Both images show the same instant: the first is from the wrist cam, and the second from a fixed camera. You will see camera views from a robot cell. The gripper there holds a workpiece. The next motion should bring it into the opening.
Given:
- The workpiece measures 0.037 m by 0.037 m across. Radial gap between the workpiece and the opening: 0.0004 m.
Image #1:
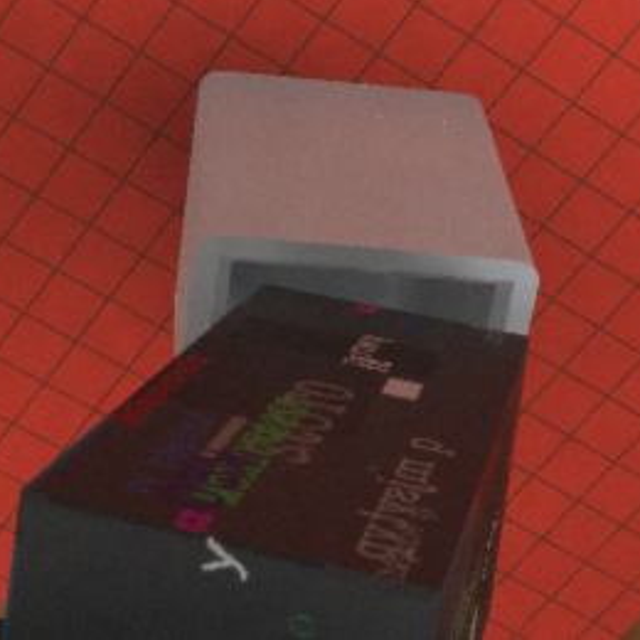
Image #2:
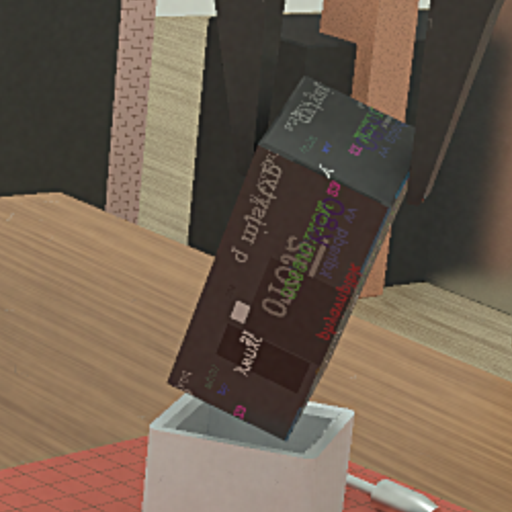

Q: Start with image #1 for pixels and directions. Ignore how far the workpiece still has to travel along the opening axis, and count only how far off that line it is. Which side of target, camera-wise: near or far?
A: Near.
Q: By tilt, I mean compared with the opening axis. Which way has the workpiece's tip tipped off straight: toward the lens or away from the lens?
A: Away from the lens, by 24°.
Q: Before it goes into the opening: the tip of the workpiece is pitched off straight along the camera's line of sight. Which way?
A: Away from the lens
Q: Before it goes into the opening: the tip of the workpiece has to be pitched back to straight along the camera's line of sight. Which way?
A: Toward the lens
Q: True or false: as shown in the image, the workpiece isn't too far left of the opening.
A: True
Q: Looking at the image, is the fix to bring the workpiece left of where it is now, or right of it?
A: The fix is to bring it left.
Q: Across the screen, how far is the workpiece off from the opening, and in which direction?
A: 3.1 mm to the right
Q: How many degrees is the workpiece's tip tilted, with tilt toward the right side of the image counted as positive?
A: 13°
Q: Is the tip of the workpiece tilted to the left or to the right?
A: The tip is tilted to the right.
